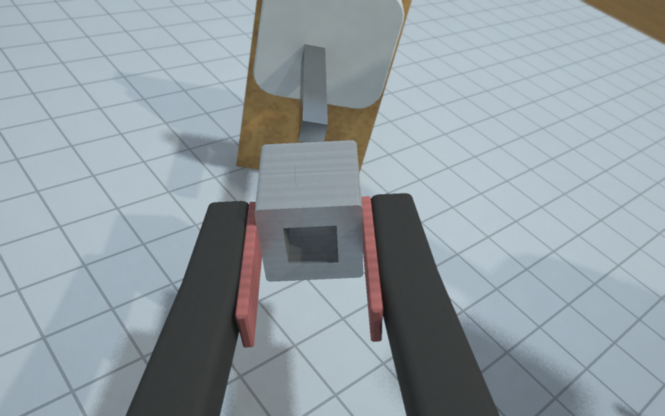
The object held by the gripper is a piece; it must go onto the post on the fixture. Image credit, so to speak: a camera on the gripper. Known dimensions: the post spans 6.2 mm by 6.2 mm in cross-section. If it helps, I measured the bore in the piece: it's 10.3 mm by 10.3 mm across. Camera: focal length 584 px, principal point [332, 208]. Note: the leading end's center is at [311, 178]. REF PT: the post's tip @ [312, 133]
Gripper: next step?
Turn the piece 14.1 deg clockwise, as seen from its back end. Then slide it straight on.
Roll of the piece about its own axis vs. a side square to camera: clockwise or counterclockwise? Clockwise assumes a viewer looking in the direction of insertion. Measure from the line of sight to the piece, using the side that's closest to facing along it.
counterclockwise
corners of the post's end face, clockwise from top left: [302, 120], [327, 124], [322, 145], [298, 141]
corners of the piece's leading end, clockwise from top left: [261, 143], [356, 139], [357, 210], [271, 214]
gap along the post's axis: 17 mm
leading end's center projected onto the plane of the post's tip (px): [311, 136]
